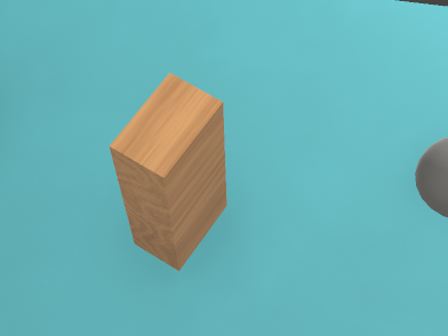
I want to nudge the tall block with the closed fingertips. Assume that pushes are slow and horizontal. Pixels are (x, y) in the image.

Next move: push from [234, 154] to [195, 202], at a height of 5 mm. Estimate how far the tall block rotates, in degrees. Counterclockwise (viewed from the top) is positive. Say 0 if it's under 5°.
0
